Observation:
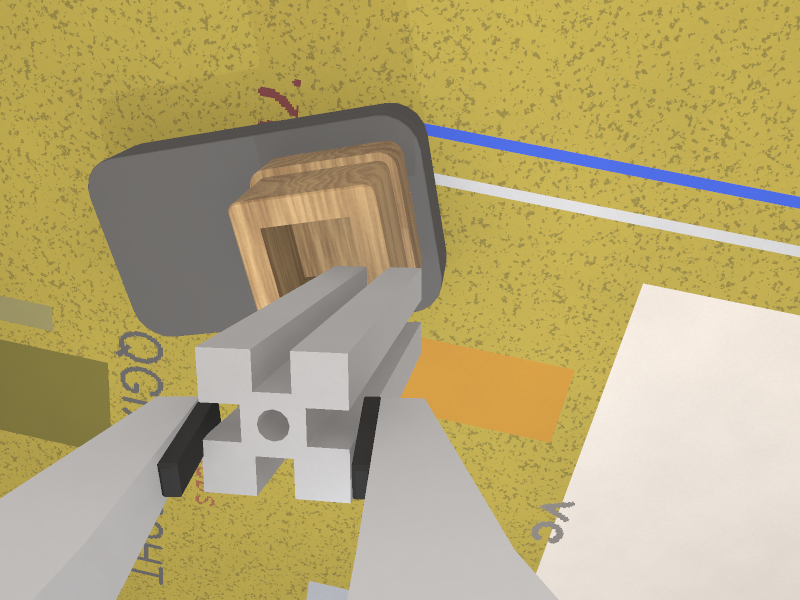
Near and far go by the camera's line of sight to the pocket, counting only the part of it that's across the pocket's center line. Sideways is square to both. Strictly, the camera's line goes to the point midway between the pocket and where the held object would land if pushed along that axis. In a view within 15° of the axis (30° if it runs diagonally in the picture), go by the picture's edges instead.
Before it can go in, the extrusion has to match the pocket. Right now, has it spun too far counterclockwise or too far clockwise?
clockwise
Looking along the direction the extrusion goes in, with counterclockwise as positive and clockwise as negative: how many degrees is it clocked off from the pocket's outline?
-8°
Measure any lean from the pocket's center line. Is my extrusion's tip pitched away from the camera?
Yes.
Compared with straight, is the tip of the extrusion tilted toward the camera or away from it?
The tip is tilted 13° away from the camera.
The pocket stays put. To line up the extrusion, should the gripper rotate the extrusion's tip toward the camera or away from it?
Rotate the tip 13° toward the camera.
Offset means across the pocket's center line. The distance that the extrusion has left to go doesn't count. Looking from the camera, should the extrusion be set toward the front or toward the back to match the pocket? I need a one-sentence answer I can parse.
It should be set toward the front.
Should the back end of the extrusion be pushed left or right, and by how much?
Right, 8°
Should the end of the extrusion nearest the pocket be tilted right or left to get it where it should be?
left
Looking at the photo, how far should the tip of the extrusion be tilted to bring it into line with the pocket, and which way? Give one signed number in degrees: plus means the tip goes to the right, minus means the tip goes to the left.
-8°
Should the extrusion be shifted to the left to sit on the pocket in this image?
Yes
